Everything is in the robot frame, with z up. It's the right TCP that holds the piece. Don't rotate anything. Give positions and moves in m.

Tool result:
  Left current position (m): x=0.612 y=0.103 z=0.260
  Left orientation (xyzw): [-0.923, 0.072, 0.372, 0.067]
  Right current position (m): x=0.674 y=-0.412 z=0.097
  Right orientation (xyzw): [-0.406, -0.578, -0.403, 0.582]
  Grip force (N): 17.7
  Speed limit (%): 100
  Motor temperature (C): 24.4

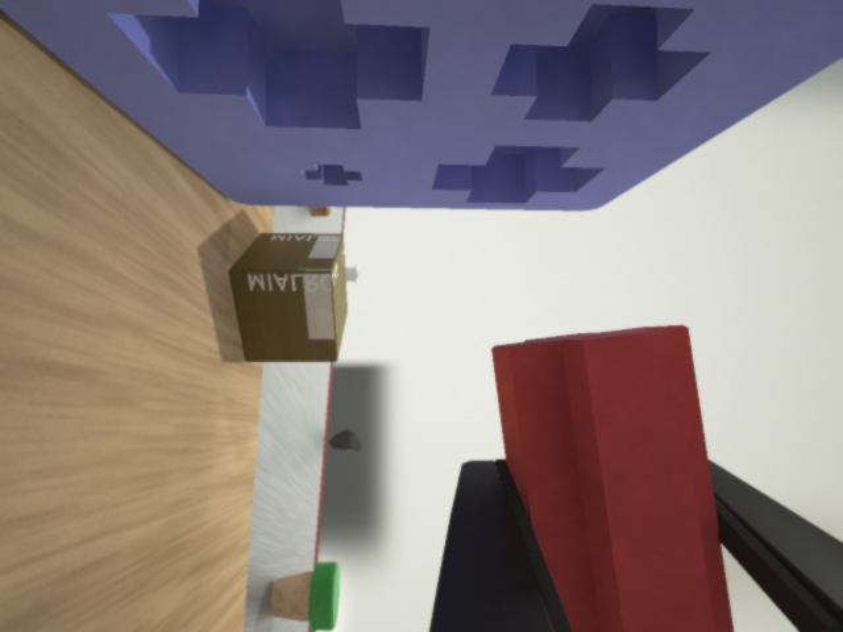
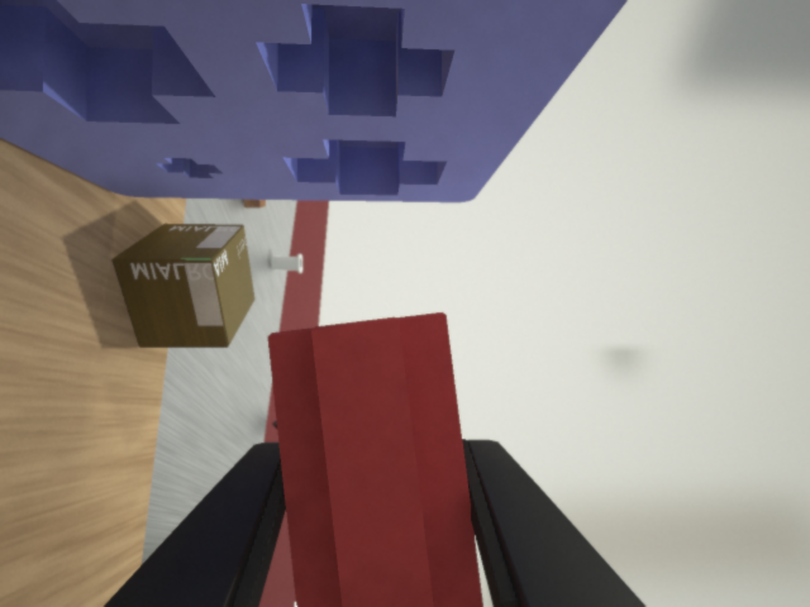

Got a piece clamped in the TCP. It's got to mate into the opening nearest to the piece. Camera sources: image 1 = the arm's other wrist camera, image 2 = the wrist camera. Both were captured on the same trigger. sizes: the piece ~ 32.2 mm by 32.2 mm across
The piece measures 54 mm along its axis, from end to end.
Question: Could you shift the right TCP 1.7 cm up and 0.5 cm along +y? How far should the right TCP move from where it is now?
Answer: x=0.000 y=0.005 z=0.017
